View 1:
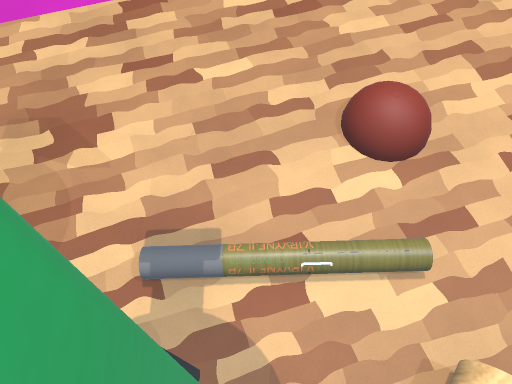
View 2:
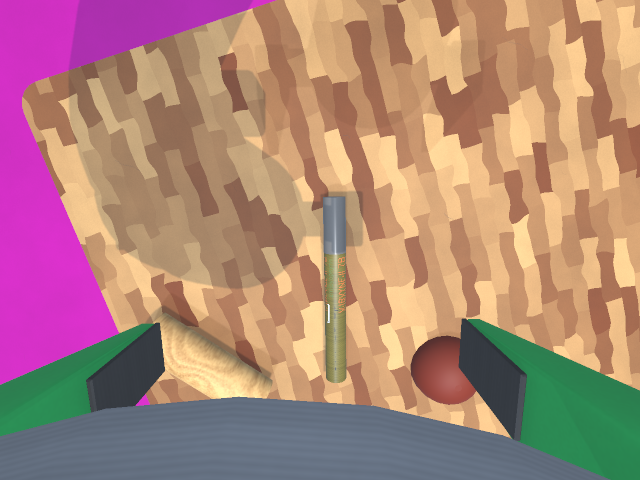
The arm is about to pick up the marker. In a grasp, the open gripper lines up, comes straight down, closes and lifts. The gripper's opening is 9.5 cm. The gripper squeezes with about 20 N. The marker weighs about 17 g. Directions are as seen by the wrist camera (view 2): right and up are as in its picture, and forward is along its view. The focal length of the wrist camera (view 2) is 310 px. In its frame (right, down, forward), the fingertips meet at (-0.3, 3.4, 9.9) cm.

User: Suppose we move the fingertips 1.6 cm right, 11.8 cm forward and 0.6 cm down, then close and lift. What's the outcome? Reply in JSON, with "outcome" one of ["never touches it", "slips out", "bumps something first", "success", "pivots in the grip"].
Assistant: {"outcome": "never touches it"}

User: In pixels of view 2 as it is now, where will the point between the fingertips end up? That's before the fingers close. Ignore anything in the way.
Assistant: (339, 297)

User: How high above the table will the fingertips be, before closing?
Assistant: 2.2 cm

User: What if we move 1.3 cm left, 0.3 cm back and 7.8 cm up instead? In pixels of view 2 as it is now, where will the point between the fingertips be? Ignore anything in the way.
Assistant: (269, 95)

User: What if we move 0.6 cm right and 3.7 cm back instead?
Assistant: (337, 407)

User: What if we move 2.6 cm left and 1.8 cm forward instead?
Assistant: (244, 328)

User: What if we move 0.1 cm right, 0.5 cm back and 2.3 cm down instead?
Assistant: (314, 425)
